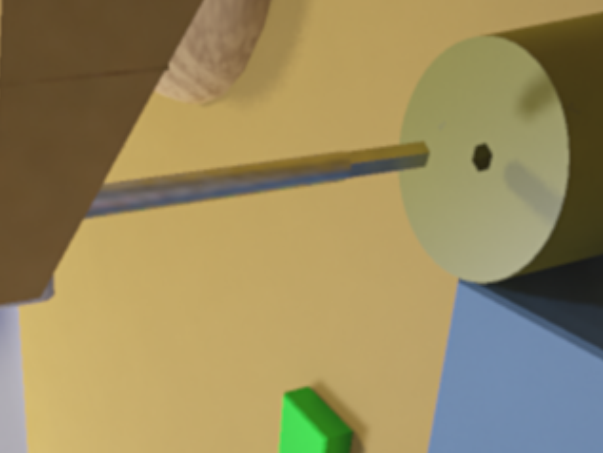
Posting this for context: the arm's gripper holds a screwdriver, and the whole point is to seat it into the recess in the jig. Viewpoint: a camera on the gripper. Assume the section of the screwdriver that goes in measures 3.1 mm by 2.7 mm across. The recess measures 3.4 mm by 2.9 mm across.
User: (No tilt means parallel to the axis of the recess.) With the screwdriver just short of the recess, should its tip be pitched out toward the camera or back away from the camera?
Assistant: Out toward the camera
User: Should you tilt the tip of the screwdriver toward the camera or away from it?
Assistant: toward
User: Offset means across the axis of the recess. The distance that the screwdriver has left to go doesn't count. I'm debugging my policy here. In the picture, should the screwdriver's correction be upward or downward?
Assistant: Downward
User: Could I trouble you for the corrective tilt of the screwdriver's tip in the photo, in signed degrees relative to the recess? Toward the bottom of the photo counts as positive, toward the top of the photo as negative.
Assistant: -4°
